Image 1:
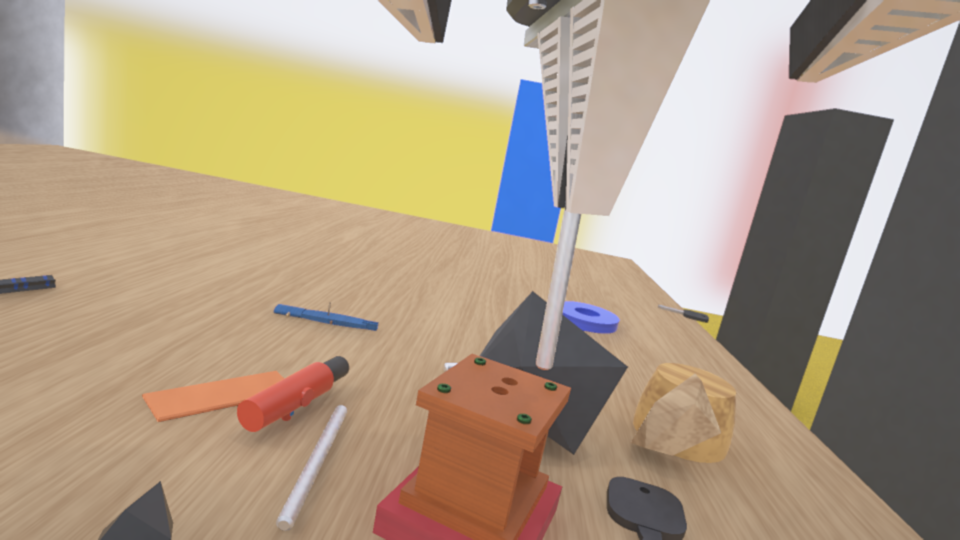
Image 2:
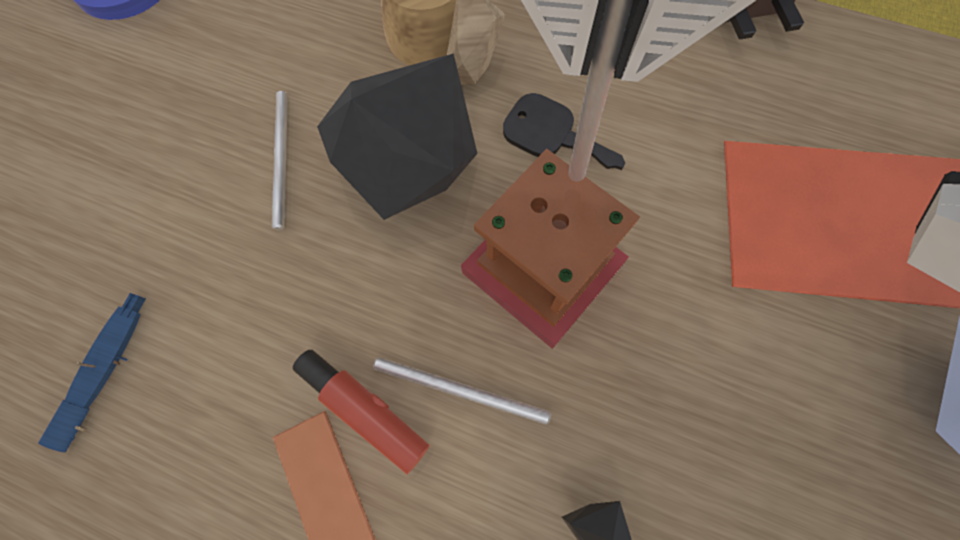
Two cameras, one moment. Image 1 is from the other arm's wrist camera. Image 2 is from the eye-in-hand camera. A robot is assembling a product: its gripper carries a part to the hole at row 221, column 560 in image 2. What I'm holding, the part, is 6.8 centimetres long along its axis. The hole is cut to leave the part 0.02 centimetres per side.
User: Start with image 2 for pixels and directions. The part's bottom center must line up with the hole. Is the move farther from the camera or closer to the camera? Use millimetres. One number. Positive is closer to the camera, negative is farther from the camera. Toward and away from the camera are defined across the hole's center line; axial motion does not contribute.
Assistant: +11

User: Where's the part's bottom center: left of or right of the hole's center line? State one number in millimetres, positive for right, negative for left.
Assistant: 0

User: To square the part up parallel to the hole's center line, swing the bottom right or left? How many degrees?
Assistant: 2.2 deg left

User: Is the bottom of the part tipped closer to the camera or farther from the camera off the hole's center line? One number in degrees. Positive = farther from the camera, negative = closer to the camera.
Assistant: +1.9

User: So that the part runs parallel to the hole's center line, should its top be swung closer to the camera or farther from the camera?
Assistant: farther
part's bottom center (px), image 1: [543, 367]
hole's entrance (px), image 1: [499, 390]
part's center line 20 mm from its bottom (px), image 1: [555, 303]
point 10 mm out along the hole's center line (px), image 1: [506, 360]
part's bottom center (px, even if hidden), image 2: [576, 175]
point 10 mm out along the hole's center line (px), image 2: [564, 207]
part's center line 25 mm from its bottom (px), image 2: [588, 126]
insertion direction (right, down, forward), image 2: [0.02, 0.32, 0.95]
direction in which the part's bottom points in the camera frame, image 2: [0.07, 0.30, 0.95]
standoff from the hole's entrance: 10 mm
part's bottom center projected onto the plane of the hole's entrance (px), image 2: [571, 190]
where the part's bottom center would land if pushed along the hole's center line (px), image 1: [536, 397]

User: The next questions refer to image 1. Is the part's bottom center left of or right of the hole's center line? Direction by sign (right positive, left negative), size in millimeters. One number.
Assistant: +11

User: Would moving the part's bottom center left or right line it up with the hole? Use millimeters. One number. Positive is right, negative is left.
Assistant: -11
